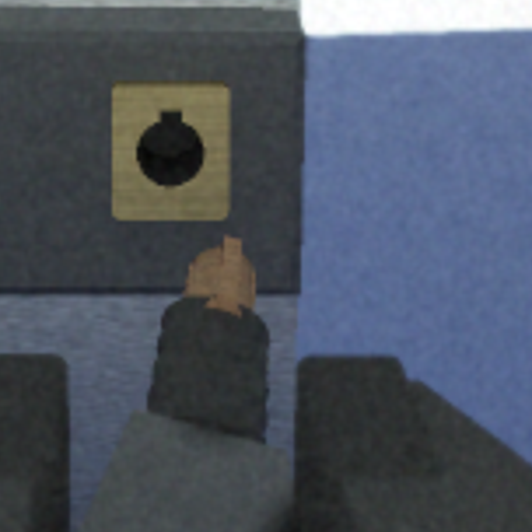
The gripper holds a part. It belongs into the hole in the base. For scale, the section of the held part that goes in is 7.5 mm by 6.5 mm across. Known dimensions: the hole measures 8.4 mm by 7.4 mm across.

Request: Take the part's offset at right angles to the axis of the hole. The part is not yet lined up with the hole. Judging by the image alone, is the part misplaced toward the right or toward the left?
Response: Toward the right

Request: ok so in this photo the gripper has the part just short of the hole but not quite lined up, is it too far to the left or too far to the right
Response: too far to the right

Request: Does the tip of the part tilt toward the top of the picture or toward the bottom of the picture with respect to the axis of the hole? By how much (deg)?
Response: 1 degree up

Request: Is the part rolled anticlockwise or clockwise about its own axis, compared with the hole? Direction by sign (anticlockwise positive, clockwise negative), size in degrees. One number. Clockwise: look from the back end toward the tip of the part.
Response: -15

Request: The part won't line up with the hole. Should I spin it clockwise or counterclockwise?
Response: Spin it 15° counterclockwise.

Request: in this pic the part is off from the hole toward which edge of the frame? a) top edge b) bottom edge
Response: b

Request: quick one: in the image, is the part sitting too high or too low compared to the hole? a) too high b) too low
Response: b
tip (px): (221, 279)
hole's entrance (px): (170, 153)
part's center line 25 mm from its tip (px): (213, 357)
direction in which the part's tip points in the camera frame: [0.02, -0.30, 0.95]
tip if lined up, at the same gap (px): (174, 231)
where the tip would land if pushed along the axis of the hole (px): (210, 195)
